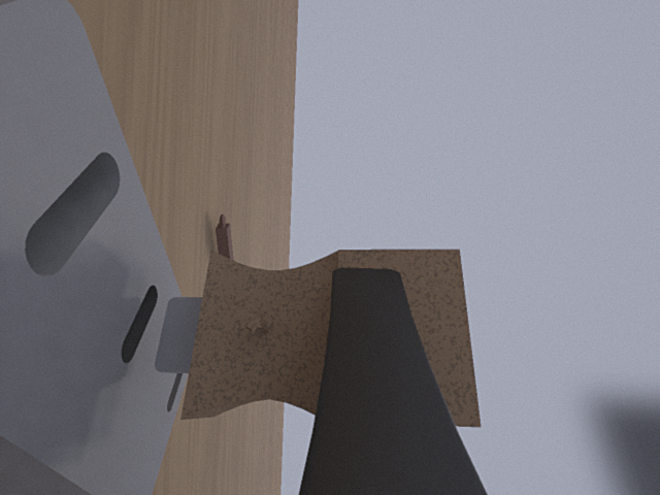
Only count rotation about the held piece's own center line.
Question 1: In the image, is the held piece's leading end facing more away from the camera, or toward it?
Away
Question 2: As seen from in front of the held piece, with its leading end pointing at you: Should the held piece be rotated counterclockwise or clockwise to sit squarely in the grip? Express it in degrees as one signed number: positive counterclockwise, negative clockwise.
24
